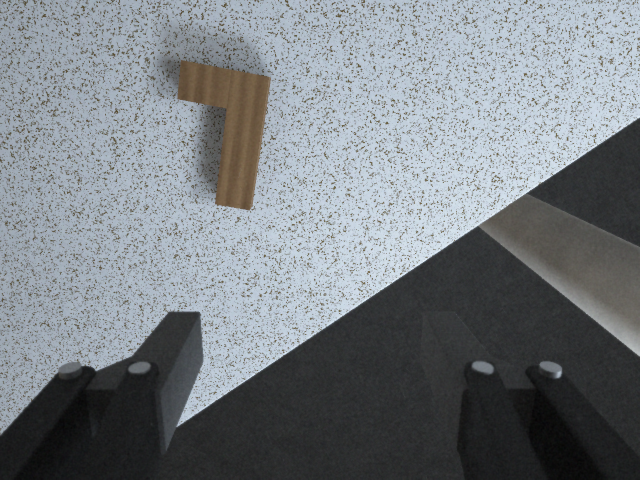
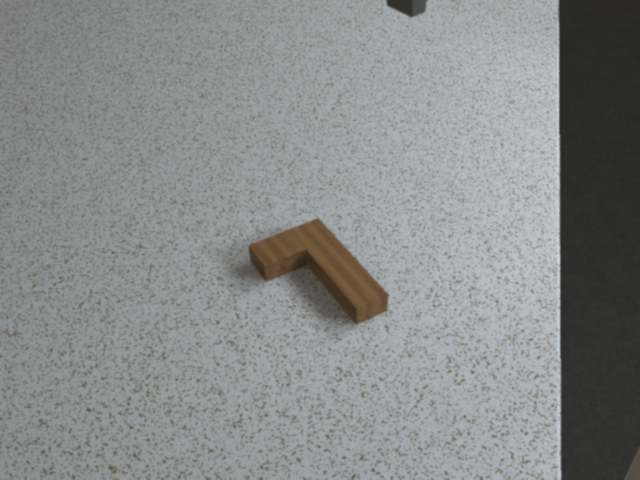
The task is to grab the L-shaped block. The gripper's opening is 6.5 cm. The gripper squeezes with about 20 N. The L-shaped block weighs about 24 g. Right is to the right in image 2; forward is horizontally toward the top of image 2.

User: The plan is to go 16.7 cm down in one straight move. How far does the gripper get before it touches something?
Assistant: All the way
